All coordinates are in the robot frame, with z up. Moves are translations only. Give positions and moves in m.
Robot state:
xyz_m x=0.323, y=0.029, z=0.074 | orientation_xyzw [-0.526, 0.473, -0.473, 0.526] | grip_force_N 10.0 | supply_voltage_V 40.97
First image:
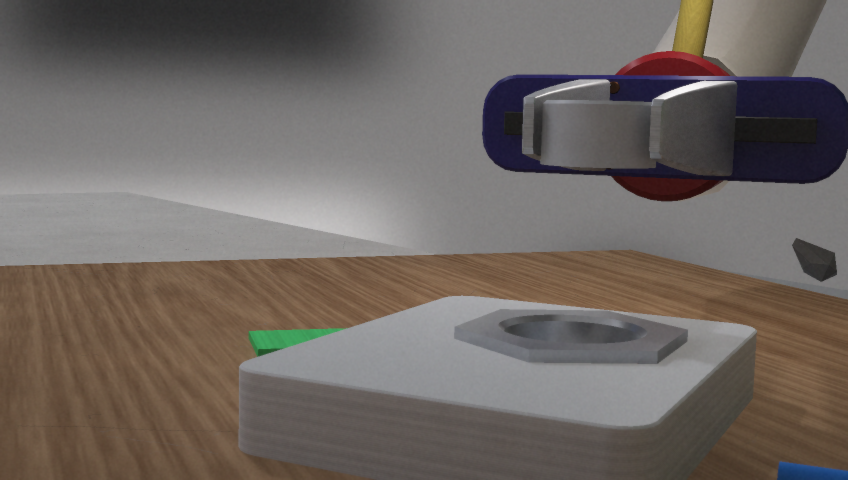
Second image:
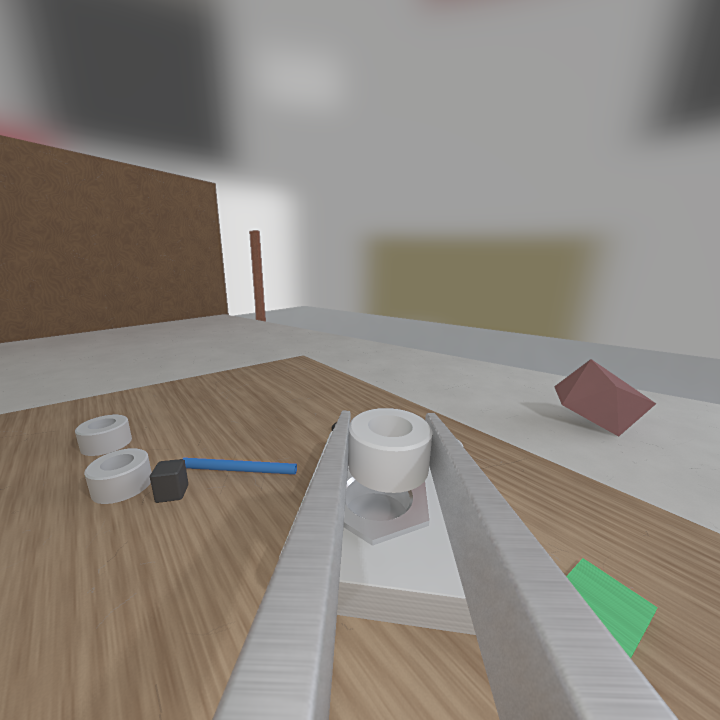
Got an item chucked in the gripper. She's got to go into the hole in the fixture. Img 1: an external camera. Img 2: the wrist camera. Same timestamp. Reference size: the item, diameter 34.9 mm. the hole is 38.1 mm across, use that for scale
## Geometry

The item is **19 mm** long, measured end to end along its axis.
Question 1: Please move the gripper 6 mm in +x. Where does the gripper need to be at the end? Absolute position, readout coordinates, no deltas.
x=0.329, y=0.029, z=0.074
